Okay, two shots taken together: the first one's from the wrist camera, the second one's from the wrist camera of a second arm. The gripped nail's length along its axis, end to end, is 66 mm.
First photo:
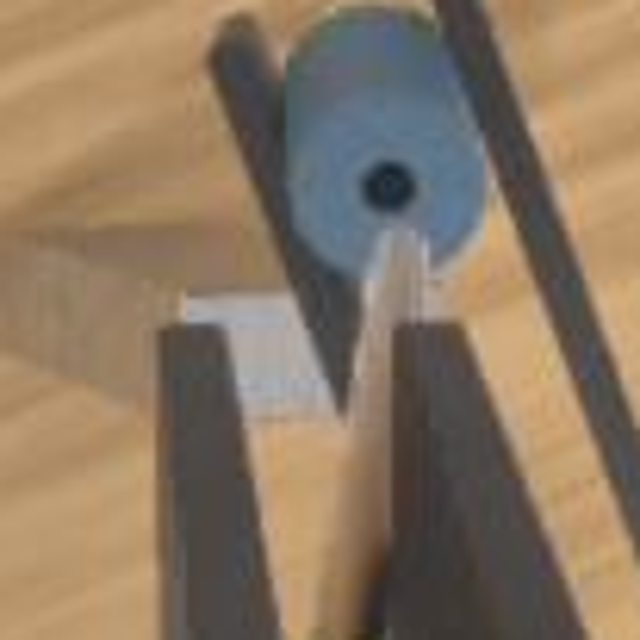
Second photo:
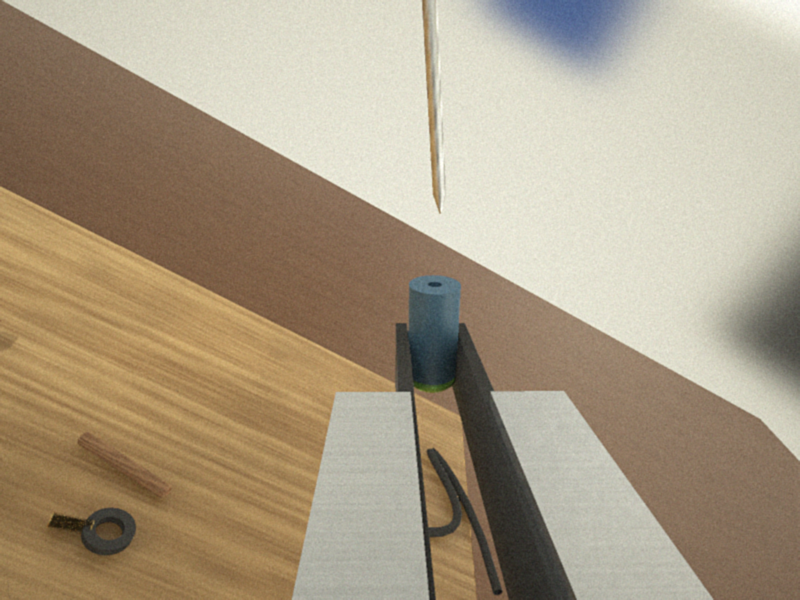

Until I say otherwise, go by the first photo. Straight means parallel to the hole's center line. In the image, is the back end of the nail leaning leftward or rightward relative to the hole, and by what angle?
Leftward, 5°

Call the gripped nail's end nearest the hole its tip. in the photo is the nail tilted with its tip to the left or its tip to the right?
right

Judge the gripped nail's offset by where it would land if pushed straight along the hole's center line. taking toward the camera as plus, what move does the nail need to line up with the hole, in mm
-2.3 mm
